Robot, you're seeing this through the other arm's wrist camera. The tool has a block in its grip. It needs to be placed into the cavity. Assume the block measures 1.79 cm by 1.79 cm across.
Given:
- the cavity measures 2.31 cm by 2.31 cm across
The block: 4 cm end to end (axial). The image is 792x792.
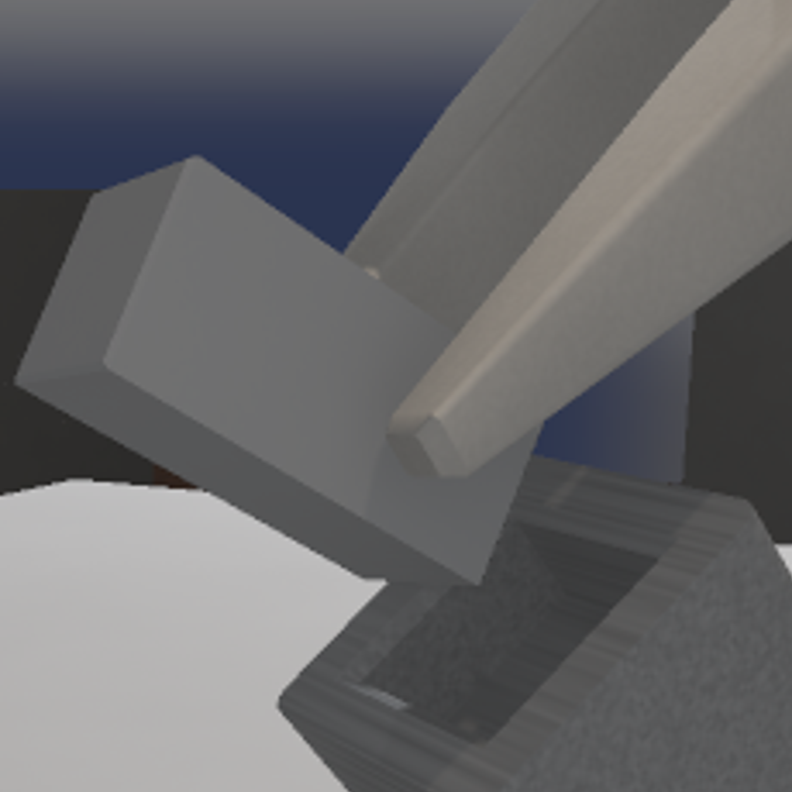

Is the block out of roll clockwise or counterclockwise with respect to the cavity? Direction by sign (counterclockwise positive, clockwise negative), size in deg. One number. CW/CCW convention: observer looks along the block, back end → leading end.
9.0

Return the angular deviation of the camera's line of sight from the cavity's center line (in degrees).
58.2

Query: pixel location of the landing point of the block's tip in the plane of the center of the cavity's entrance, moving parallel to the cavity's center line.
(516, 580)

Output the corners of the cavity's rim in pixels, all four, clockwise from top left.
(507, 509), (656, 547), (484, 731), (352, 671)

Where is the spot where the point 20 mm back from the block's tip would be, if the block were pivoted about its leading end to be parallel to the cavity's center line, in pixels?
(339, 326)

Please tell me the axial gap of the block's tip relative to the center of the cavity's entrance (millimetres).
11.1

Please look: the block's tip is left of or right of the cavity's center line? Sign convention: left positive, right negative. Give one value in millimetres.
-3.2

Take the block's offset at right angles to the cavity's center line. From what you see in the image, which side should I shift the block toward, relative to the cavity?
The left

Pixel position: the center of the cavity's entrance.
(496, 612)

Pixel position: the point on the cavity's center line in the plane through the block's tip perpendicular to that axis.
(436, 528)

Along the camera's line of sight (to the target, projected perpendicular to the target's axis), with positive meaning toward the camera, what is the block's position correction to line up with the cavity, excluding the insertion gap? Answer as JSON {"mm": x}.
{"mm": 2.7}

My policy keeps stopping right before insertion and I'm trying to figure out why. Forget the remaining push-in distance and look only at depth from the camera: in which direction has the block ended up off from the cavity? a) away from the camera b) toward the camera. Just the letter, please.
a

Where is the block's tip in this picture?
(457, 496)

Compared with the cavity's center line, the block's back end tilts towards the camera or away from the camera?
towards

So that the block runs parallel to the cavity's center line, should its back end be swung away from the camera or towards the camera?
away

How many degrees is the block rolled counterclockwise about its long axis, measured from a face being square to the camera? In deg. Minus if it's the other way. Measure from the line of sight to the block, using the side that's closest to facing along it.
18.7

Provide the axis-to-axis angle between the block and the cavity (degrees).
20.3
